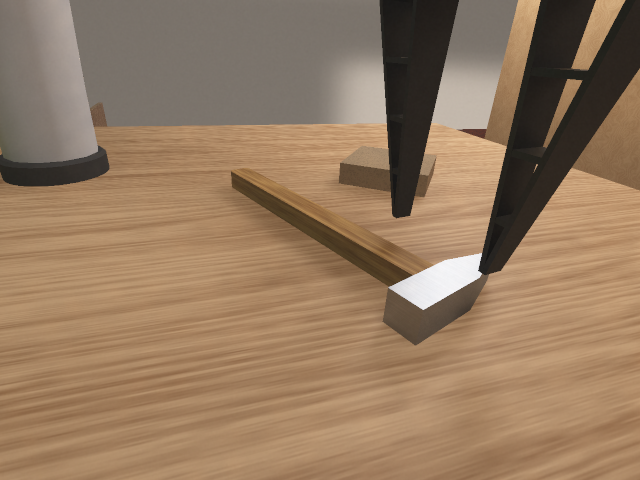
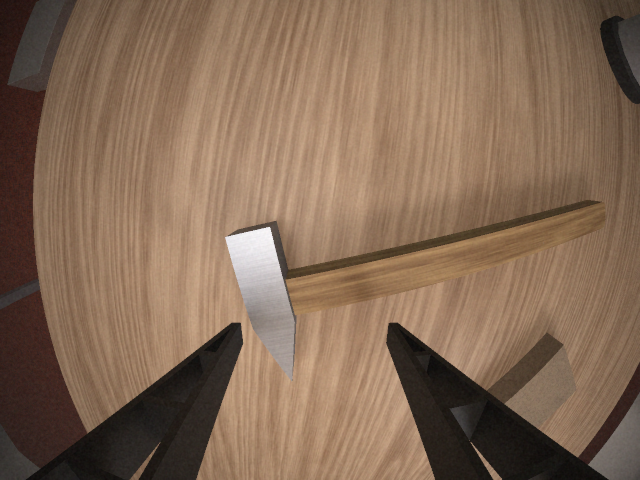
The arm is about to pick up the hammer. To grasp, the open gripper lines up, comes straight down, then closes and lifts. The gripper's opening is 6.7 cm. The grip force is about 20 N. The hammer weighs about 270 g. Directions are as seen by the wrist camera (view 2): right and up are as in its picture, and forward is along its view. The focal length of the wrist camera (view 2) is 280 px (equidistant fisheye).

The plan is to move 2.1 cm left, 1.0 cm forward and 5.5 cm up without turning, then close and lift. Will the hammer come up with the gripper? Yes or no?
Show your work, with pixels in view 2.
Open fingertips: (204, 214) and (340, 214)
Their height above the table: 0.8 cm
Way in: clear.
The fingers overlap it by 1.3 cm from their tips.
They only catch its edge, so the first finger pushes it aside.
Answer: No

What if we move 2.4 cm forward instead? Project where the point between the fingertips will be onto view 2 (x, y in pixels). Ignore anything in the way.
(315, 320)

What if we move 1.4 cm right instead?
(345, 335)

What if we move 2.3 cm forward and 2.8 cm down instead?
(315, 367)

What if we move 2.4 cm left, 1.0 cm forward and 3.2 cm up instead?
(265, 262)

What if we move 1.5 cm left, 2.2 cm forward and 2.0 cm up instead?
(285, 285)
